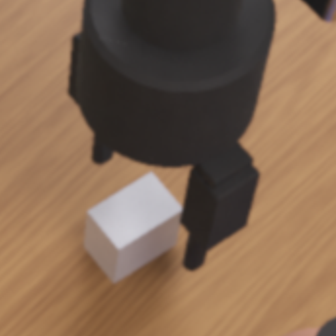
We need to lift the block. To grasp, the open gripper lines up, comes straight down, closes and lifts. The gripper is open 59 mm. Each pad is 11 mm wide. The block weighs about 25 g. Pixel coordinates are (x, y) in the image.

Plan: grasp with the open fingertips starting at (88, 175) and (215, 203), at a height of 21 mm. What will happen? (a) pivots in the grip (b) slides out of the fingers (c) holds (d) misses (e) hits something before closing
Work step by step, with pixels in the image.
Way in: clear.
The fingers overlap it by 12 mm from their tips.
They meet a corner or a slope.
That's too steep for friction to hold.
Answer: b
